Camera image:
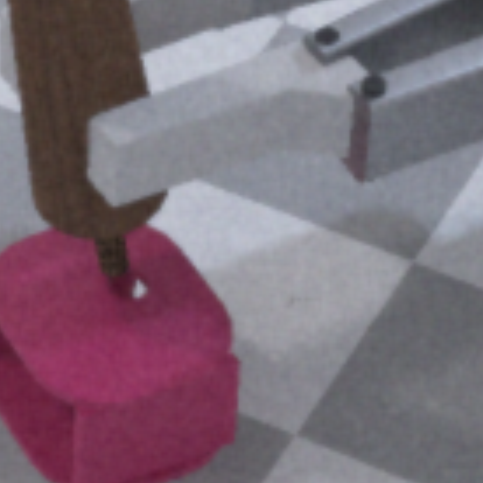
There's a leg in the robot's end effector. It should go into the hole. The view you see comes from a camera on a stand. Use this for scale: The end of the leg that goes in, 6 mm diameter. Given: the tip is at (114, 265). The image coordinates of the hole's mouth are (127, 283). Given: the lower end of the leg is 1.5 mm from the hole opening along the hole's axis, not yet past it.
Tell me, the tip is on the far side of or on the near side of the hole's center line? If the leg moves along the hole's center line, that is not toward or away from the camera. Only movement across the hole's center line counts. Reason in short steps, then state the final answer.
Tip at (114, 265), hole at (127, 283)
Gap along the axis ≈ 1.5 mm
Pushed straight in, it lands at (114, 271)
Its miss has a component of 11.4 px to the far side
Scale that way ≈ 3.67 px/mm
Offset = 11.4 / 3.67 = 3.1 mm
Final answer: Far side
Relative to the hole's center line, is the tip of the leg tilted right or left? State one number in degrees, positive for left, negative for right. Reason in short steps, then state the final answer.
Tip at (114, 265)
50 mm back along its center line: (84, 93)
If it were straight, that would be at (123, 69)
The difference has a component of 37.8 px left
At about 5.51 px/mm, that's 37.8 / 5.51 = 6.9 mm
Its top leans asin(6.9 / 50) = 8° that way, so its tip points right
Final answer: -8
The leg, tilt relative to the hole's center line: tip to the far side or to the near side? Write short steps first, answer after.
If it were straight, the leg would be seen about 46° from end-on
It's seen about 39° from end-on
Its top leans 46 - 39 = 7° to the near side, so its tip points to the far side
Final answer: Far side
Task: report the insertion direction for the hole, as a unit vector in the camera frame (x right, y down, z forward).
[0.03, 0.77, 0.64]
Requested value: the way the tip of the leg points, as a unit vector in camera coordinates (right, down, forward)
[0.18, 0.68, 0.71]
